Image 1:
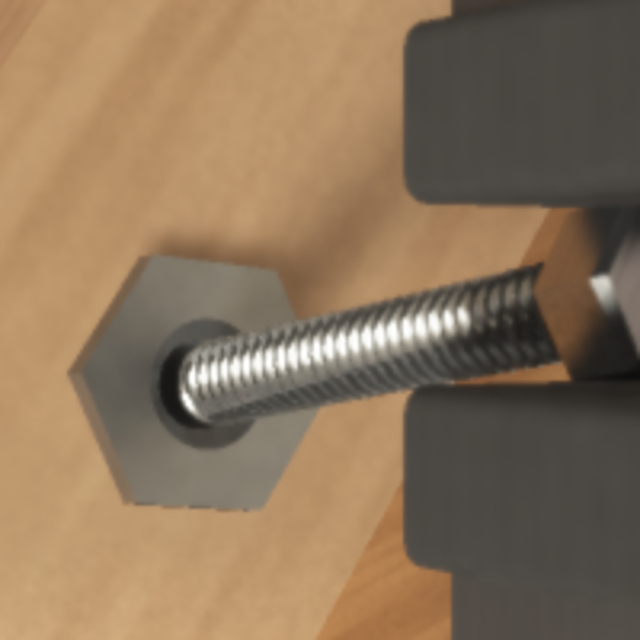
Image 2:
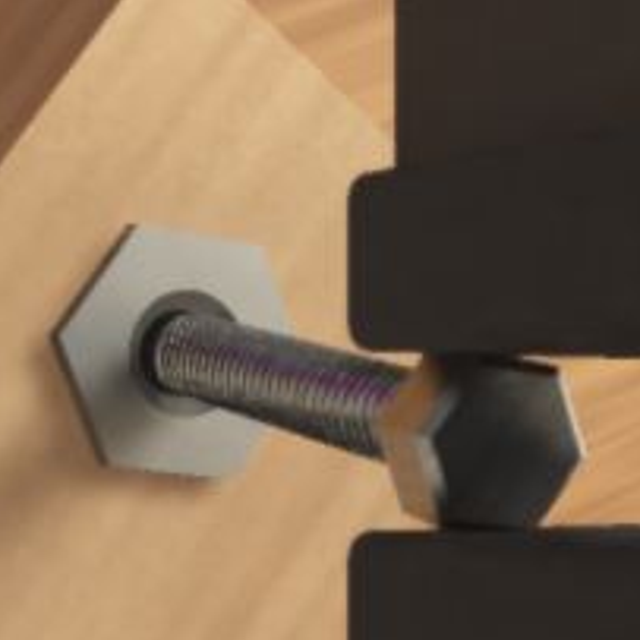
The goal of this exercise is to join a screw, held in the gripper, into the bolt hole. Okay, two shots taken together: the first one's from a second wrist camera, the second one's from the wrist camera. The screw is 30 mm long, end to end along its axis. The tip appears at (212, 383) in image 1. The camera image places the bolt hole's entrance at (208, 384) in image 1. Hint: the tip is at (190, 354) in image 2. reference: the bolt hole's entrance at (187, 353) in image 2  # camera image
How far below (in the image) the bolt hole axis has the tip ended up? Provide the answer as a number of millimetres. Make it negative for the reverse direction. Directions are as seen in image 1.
0.0
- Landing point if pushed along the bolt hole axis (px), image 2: (187, 354)
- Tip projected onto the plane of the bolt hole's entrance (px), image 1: (208, 384)
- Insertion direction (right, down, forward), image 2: [-0.48, -0.06, 0.87]
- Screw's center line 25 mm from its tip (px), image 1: (579, 307)
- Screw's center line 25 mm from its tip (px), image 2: (441, 428)
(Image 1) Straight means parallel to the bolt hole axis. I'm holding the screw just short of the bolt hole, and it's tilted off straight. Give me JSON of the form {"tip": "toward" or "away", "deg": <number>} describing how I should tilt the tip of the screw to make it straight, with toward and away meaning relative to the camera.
{"tip": "away", "deg": 3.9}
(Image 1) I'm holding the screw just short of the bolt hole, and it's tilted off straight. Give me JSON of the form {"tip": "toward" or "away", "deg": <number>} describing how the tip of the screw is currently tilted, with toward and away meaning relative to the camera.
{"tip": "toward", "deg": 3.9}
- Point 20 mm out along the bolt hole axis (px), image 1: (463, 371)
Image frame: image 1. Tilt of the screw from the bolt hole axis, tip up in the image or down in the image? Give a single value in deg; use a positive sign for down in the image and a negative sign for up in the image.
5.0
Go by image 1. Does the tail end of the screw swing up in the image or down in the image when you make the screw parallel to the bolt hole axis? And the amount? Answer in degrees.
Down, 5.0°
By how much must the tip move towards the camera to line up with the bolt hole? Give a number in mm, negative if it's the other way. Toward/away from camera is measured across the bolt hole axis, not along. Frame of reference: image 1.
0.0
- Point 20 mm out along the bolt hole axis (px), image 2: (407, 365)
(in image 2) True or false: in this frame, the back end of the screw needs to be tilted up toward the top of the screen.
True
